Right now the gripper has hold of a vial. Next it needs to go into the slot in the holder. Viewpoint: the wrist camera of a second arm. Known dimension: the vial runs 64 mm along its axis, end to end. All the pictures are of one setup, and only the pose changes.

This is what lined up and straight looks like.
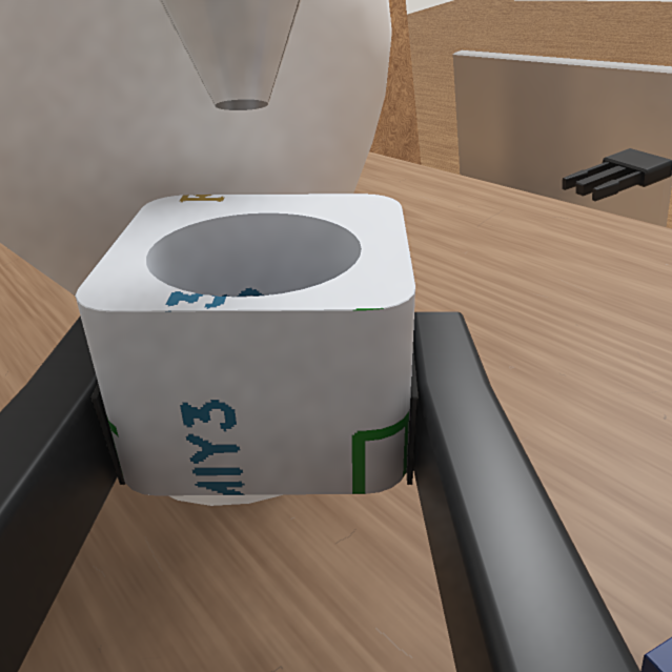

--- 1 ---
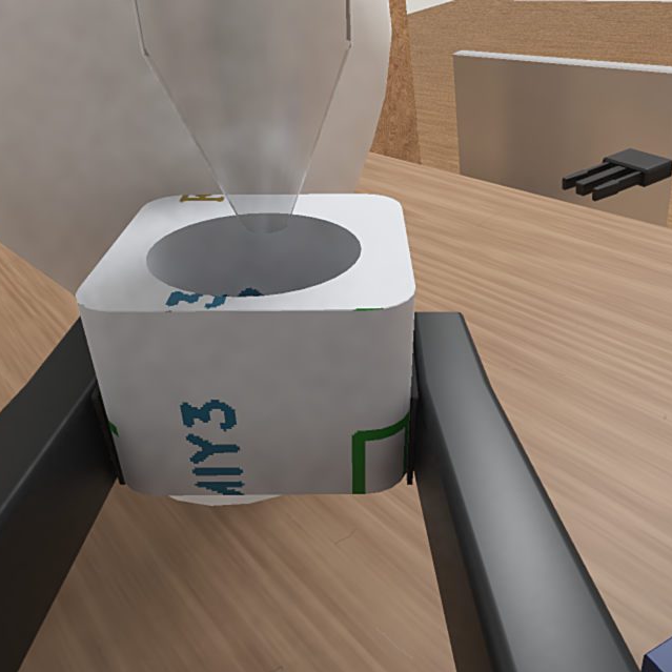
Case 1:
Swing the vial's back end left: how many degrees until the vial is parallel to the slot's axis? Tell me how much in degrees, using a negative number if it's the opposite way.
-1
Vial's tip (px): (265, 224)
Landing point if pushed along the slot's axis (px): (266, 231)

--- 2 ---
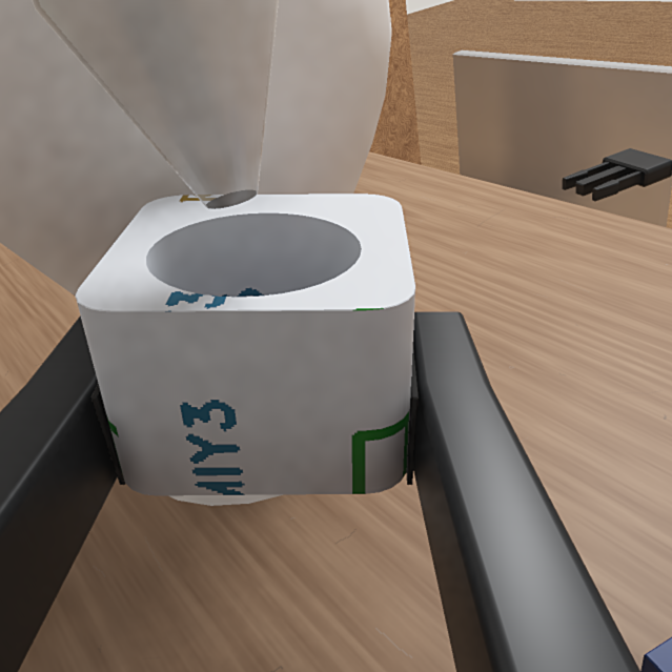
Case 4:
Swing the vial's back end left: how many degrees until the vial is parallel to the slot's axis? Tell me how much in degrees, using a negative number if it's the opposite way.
-11
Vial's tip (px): (231, 199)
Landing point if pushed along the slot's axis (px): (239, 268)

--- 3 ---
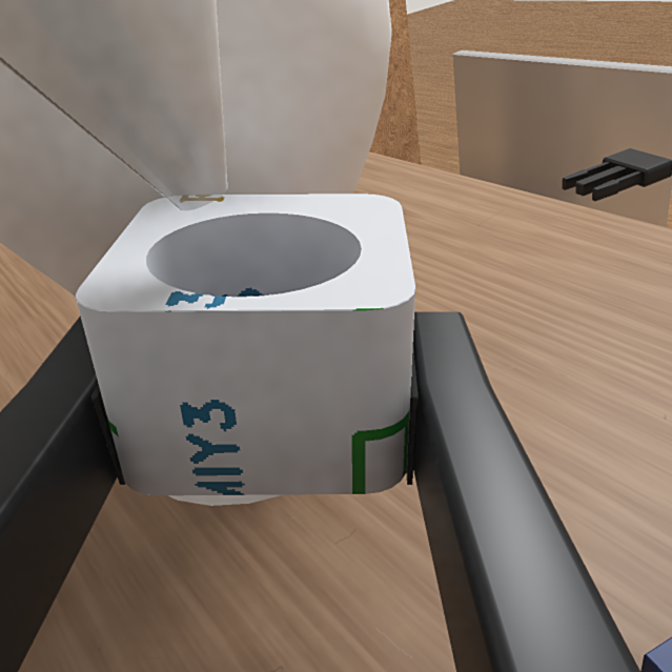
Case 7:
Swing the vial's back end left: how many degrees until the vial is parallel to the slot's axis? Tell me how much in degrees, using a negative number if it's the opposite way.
-20
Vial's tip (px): (203, 197)
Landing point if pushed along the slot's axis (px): (212, 263)

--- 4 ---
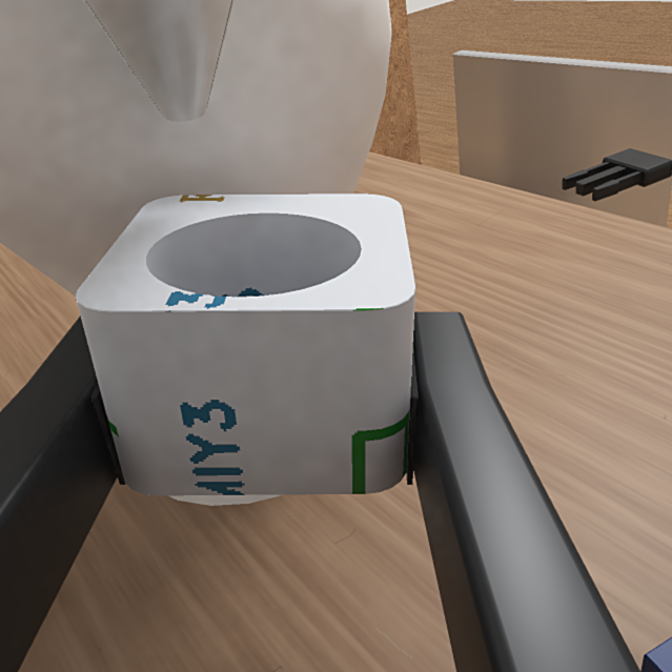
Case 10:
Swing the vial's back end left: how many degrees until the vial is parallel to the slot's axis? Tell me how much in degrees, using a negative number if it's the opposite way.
-2
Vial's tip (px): (184, 112)
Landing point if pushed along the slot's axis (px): (197, 206)

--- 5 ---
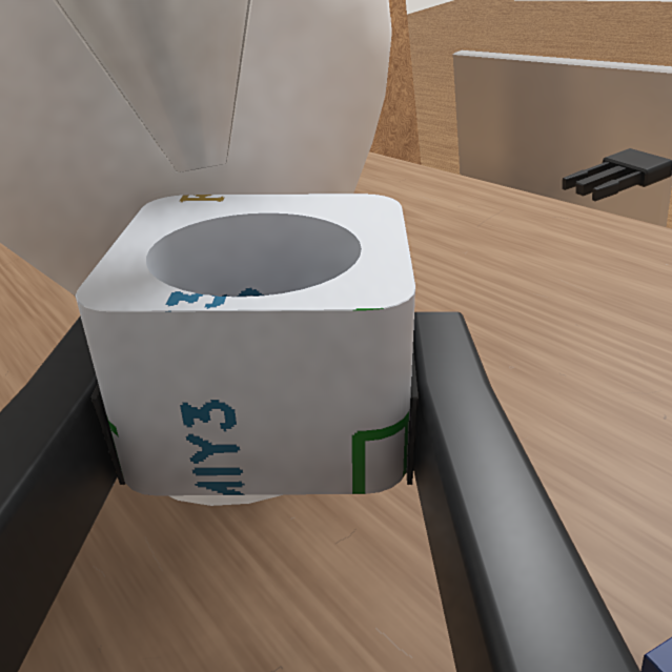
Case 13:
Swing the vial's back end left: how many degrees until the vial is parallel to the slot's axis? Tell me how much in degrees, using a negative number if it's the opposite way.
-7
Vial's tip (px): (202, 168)
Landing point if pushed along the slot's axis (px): (212, 246)

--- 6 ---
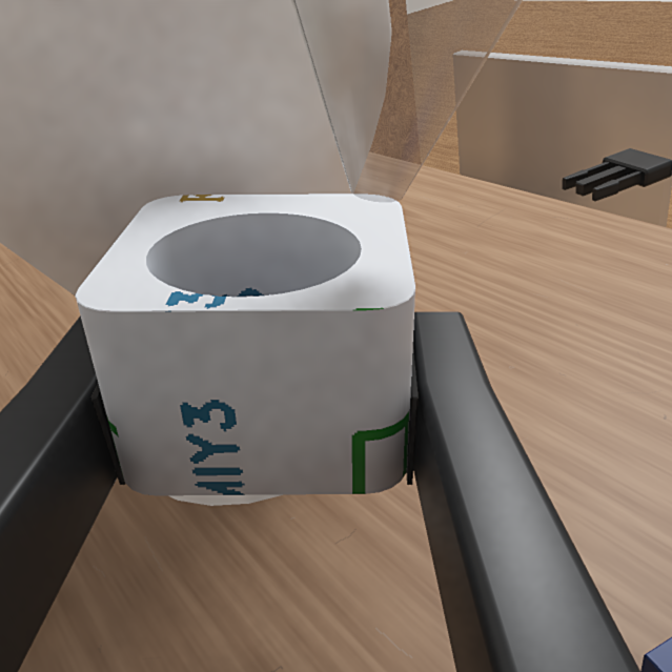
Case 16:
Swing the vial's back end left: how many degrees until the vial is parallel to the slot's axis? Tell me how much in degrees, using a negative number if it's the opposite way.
6
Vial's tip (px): (377, 192)
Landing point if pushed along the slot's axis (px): (376, 264)

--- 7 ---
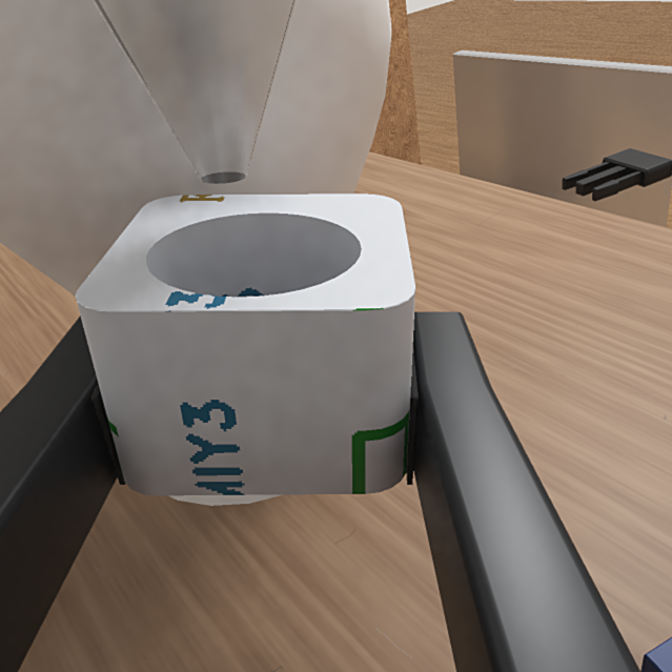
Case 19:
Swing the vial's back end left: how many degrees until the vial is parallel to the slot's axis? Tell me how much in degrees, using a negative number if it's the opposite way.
-1
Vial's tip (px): (223, 177)
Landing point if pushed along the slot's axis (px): (228, 224)
